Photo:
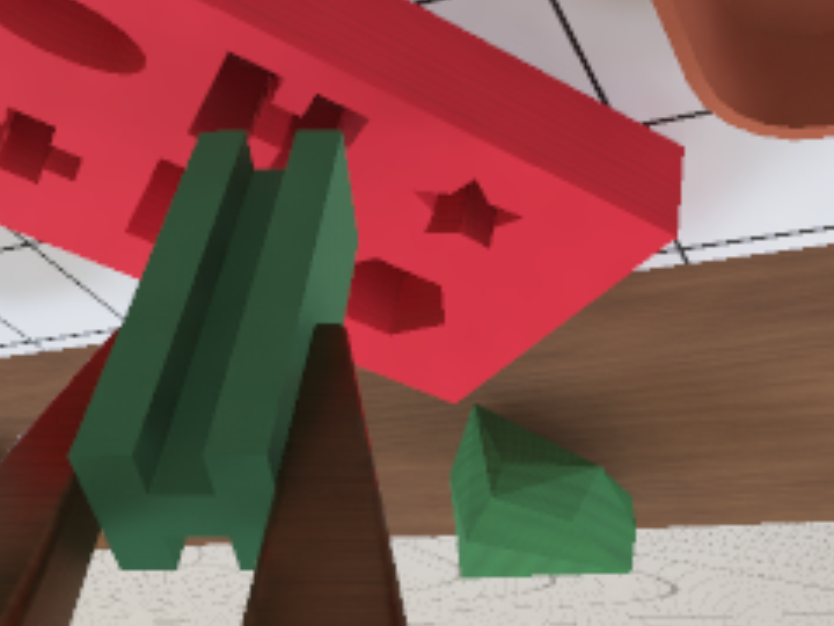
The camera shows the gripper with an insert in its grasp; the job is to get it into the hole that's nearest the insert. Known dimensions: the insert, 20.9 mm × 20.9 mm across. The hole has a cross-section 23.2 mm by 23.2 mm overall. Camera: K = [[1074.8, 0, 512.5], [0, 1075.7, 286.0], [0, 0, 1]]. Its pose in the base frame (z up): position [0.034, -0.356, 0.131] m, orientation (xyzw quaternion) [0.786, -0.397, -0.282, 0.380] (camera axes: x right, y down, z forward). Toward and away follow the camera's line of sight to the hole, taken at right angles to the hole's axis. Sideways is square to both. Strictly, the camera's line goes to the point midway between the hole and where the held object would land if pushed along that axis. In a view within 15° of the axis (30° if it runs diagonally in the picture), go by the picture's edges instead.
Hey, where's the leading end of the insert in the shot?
(282, 188)
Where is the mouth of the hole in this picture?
(276, 126)
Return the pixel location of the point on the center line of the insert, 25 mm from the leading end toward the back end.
(251, 298)
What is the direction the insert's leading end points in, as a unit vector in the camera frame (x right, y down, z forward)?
[0.01, -0.67, 0.75]
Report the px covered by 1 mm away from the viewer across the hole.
3.9
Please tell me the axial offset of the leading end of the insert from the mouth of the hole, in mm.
13 mm
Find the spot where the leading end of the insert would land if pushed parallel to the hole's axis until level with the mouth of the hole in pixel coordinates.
(303, 127)
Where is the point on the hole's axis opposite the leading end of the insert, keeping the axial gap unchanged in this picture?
(254, 187)
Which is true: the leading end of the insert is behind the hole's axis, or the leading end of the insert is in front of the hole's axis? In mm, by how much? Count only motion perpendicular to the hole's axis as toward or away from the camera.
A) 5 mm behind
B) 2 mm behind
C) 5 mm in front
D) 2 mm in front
D
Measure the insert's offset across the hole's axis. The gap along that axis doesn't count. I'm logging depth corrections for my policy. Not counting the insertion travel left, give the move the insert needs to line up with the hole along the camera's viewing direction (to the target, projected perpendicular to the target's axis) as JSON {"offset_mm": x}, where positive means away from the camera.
{"offset_mm": 2}
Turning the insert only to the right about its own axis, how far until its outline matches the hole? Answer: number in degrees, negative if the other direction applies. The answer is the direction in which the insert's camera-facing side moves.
32
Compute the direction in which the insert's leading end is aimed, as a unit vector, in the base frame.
[-0.28, -0.02, -0.96]
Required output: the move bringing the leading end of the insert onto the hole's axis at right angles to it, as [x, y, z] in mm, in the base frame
[-2.9, 3.6, 0.0]
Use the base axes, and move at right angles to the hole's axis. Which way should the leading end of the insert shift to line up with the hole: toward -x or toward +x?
-x
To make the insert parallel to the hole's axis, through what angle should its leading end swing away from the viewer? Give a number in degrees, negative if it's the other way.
-16
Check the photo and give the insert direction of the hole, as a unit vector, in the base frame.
[0.00, 0.00, -1.00]
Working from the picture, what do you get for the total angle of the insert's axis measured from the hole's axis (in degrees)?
16°
